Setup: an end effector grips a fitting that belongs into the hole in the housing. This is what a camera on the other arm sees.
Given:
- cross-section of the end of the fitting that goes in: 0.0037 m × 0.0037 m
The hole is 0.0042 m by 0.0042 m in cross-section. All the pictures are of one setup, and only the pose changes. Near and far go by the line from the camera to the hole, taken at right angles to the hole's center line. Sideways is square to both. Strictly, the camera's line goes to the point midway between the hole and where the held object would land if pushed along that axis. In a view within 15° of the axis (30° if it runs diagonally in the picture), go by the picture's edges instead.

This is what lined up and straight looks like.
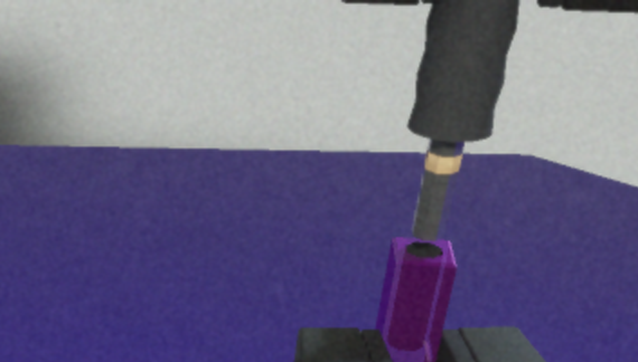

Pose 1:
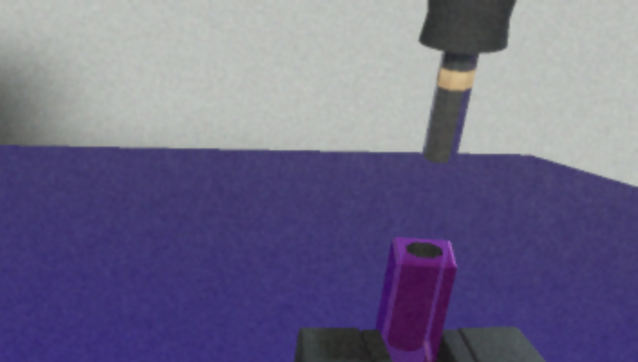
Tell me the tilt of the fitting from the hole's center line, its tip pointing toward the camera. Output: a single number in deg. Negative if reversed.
0

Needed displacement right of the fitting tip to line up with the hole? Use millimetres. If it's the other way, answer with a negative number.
+0.5

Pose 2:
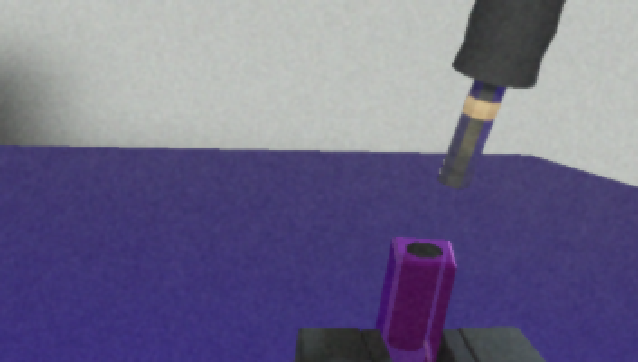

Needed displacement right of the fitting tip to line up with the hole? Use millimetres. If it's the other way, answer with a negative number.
-1.6
